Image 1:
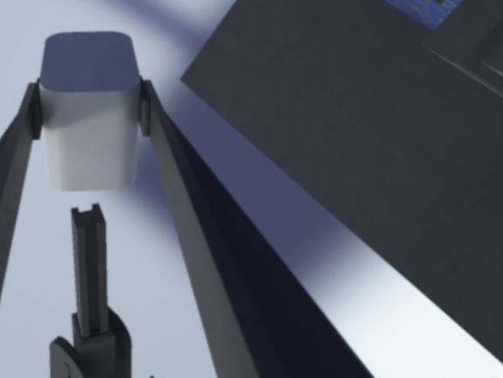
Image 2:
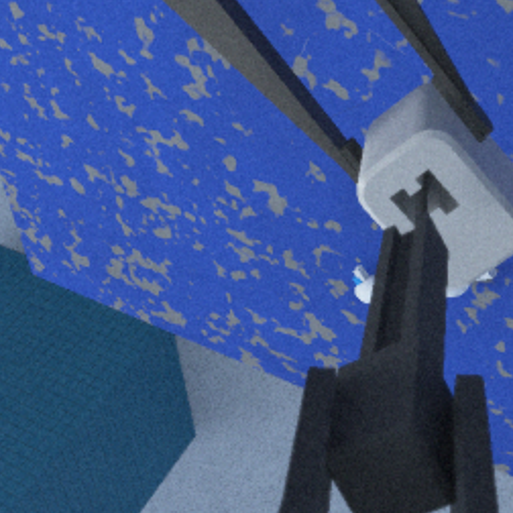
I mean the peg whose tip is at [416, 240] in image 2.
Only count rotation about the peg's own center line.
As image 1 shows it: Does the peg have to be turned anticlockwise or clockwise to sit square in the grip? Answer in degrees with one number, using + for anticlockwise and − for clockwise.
29.2
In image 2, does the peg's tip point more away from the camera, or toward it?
Away
